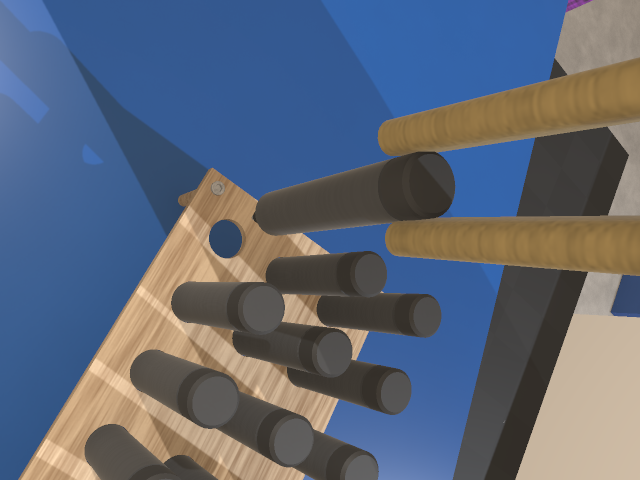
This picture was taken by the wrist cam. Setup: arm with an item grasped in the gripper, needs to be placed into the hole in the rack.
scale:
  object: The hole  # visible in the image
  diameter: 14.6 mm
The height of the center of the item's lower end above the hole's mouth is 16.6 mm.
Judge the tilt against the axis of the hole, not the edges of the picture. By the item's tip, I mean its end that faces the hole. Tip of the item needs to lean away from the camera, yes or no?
No
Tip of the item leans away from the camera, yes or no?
Yes
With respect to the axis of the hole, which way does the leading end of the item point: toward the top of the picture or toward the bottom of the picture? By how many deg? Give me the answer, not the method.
up, 0.6 degrees
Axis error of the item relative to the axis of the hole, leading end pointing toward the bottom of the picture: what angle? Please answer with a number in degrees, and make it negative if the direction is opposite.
-0.6
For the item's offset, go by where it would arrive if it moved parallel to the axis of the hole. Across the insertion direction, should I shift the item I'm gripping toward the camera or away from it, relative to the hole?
I should shift it toward the camera.
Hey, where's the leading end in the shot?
(253, 217)
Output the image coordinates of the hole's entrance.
(227, 238)
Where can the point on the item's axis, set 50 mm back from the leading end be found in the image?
(326, 203)
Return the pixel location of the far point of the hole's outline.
(245, 235)
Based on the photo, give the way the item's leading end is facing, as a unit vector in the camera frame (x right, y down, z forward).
[-0.50, 0.04, 0.87]
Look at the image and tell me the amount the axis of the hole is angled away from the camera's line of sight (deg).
23.5 degrees
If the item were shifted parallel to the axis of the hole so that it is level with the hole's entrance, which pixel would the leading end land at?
(233, 222)
